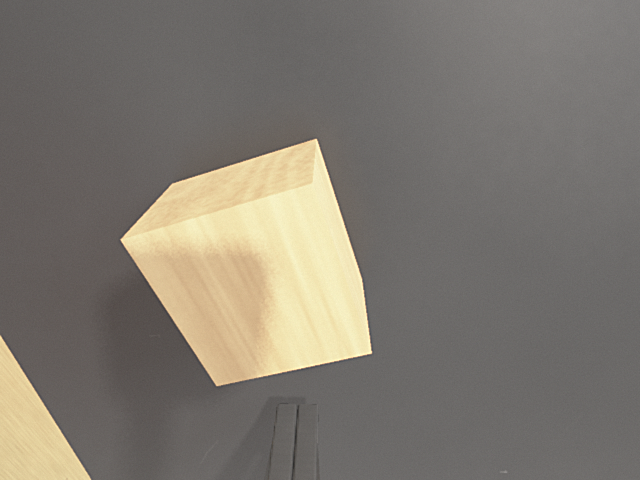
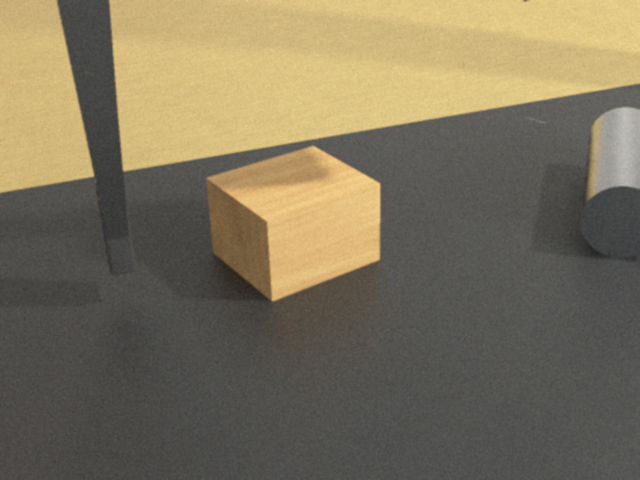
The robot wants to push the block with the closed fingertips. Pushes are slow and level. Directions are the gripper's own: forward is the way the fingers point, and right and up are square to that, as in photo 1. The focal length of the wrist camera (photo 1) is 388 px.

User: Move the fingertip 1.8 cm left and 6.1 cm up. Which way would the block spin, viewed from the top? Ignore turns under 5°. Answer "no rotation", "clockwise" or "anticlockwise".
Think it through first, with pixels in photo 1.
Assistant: The push goes from (298, 411) to (223, 260).
In photo 1, it goes mostly up.
The center of mass is at (266, 263). Projected to the push's height, it's at (267, 257).
The push's line passes left of the center of mass.
Pushing up, left of the center of mass, turns it clockwise.
Answer: clockwise
